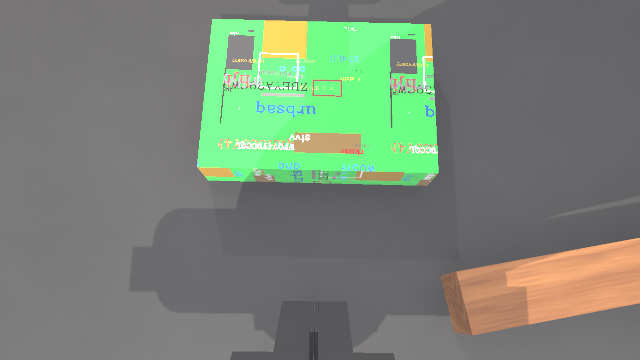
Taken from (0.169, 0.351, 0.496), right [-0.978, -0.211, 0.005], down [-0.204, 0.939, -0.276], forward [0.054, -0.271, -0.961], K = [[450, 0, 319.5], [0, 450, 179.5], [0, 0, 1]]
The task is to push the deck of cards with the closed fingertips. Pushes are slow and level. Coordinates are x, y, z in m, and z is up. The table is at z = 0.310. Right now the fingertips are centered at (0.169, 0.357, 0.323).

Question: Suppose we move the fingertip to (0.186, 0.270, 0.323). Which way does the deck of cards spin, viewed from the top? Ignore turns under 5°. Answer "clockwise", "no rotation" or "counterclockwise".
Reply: no rotation

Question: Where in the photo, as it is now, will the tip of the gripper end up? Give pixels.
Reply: (318, 105)

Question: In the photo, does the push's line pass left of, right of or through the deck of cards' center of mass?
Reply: Through it

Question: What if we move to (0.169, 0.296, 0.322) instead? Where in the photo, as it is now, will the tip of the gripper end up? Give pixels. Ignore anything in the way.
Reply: (346, 171)
